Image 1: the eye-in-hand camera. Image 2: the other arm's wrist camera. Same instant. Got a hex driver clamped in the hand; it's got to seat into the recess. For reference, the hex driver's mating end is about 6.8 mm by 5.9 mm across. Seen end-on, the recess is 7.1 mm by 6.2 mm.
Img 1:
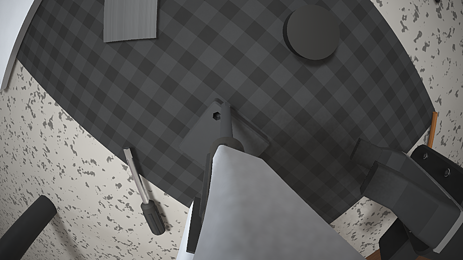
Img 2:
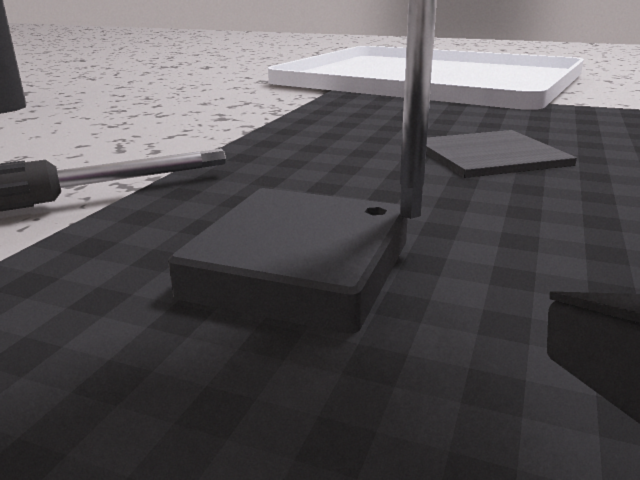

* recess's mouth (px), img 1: (217, 116)
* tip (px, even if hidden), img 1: (225, 105)
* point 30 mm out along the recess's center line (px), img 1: (212, 131)
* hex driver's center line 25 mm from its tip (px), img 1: (225, 118)
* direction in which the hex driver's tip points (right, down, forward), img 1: [-0.03, -0.41, 0.91]
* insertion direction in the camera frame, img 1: [0.04, -0.38, 0.93]
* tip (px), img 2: (410, 214)
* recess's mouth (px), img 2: (375, 211)
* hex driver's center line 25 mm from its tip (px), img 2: (414, 132)
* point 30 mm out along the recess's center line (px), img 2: (379, 111)
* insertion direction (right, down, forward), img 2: [0.01, 0.90, 0.43]
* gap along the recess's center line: 0.4 mm
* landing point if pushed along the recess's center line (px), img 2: (410, 215)
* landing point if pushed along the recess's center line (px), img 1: (225, 105)
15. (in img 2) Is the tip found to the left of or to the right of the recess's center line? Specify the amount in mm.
right, 10.2 mm
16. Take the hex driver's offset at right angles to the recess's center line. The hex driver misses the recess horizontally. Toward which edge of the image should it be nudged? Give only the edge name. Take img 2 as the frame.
left
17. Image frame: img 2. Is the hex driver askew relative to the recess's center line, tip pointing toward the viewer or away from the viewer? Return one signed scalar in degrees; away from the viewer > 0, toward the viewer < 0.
5
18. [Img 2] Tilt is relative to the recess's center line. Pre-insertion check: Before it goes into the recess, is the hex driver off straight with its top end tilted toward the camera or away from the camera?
Its top end is tilted 5° toward the camera.
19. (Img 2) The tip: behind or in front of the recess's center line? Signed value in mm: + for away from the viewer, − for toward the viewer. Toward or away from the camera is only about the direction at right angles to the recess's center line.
-2.2
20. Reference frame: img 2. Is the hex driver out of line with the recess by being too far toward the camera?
Yes
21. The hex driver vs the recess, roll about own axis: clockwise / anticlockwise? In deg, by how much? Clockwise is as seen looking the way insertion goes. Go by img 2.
anticlockwise, 15 degrees
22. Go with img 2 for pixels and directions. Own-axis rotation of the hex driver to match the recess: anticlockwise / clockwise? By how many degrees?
clockwise, 15 degrees
